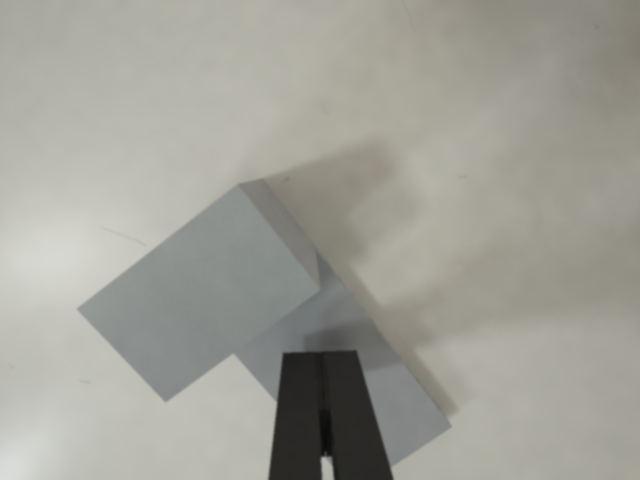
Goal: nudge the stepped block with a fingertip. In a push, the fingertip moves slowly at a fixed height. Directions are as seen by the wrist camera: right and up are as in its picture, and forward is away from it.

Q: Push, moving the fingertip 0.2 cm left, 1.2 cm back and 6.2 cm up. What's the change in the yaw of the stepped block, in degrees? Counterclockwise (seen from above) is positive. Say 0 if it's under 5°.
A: 16

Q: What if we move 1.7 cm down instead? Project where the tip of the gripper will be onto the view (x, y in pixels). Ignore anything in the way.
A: [320, 409]

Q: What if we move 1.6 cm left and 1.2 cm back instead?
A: [280, 381]

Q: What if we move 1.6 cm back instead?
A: [320, 385]

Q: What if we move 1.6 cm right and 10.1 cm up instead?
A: [357, 134]
